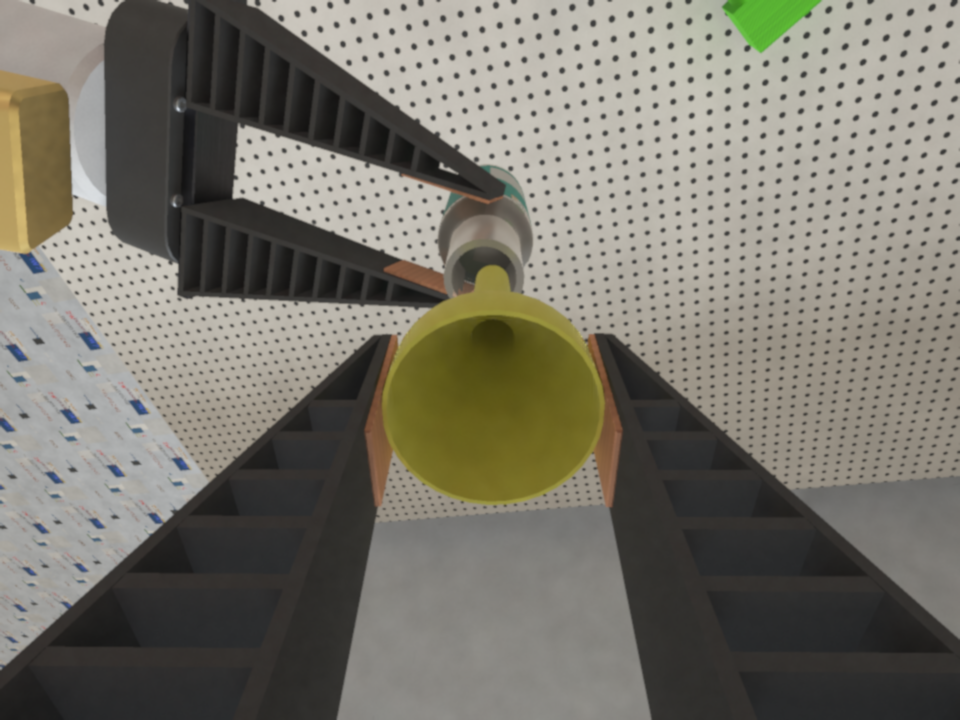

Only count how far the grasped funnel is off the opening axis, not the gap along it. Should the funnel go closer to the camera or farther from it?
Farther

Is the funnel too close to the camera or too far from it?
Too close

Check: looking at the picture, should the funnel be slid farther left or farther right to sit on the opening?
Farther left

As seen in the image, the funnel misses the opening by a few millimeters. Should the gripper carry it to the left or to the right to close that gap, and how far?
To the left, 2.4 mm
